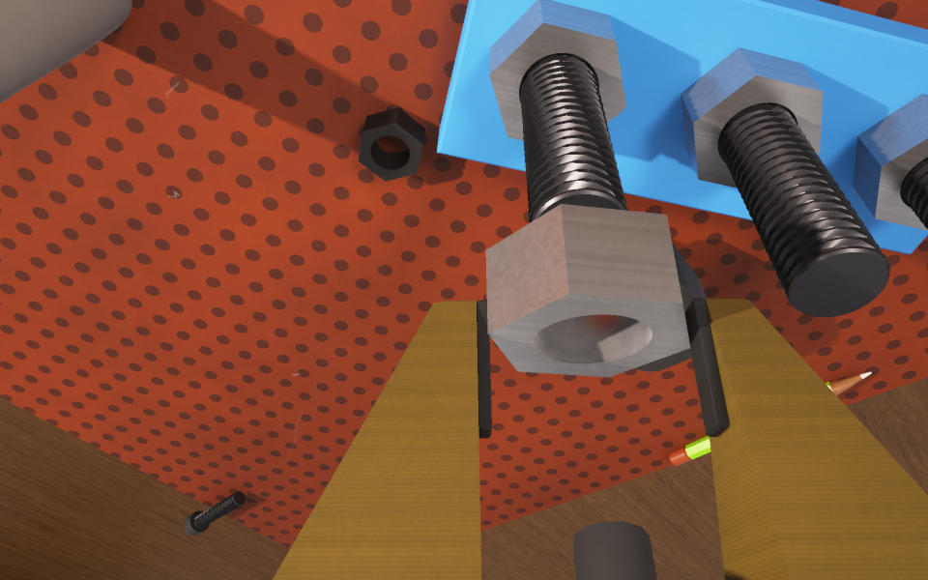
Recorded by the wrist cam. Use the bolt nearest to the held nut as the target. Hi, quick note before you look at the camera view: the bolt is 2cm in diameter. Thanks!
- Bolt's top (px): (580, 232)
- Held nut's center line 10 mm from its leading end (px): (587, 305)
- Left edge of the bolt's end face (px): (534, 240)
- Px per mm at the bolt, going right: 5.2
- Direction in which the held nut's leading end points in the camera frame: [0.00, -0.88, 0.48]
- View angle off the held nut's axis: 59.2°
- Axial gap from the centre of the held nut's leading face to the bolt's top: 7.2 mm
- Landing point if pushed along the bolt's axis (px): (579, 233)

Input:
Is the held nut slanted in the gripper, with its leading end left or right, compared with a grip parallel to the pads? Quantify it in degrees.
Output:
0.0°

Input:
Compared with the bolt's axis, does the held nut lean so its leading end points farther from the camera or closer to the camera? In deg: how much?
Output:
18.5° closer

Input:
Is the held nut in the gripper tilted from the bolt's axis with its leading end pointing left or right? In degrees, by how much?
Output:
2.2° right

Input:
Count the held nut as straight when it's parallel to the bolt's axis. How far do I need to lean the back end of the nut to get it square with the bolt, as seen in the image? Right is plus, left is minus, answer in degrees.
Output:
2.2°
